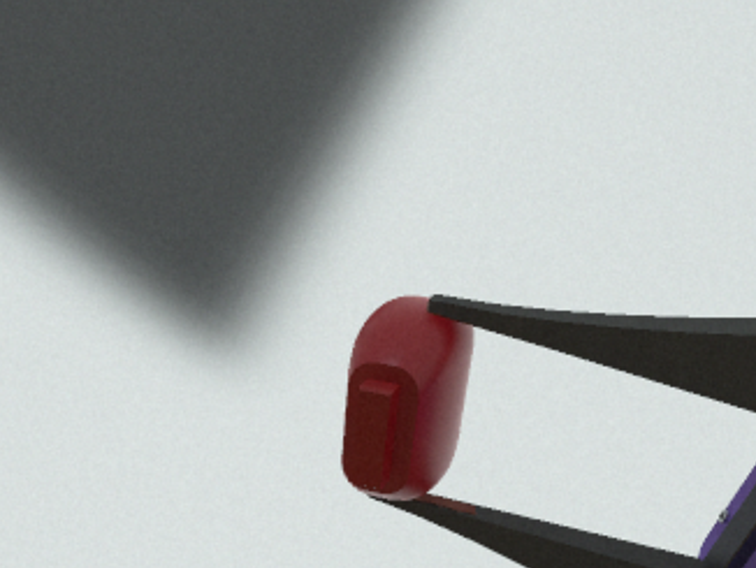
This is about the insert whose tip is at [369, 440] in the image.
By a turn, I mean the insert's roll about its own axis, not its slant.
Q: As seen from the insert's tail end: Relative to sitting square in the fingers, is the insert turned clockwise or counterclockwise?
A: Clockwise
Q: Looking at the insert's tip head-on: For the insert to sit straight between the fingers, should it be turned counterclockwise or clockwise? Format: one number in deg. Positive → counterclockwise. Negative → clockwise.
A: -13
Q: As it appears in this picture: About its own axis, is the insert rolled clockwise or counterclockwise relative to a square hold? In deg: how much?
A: 13° counterclockwise
